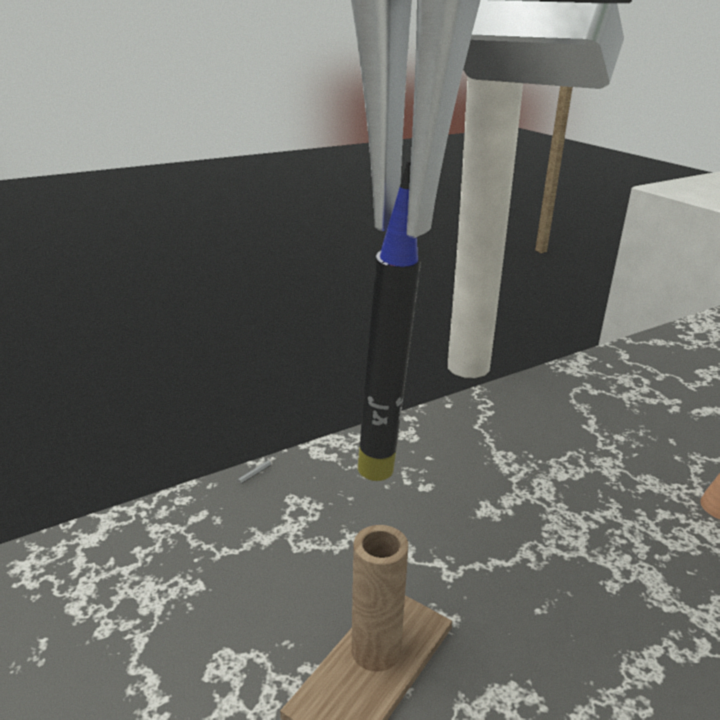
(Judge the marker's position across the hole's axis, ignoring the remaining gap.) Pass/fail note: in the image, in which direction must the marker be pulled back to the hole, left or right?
Right

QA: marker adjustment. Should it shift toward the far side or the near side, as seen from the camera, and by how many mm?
Near side, 2.5 mm

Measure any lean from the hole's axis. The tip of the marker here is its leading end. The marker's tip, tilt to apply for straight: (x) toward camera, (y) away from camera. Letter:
x

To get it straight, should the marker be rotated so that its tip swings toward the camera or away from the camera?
Toward the camera

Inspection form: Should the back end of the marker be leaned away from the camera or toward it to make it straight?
The back end should be leaned 5° away from the camera.

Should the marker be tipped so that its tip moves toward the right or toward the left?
Its tip should move toward the right.

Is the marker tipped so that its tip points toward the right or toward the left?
Its tip points toward the left.

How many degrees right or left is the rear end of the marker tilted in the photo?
3° right.
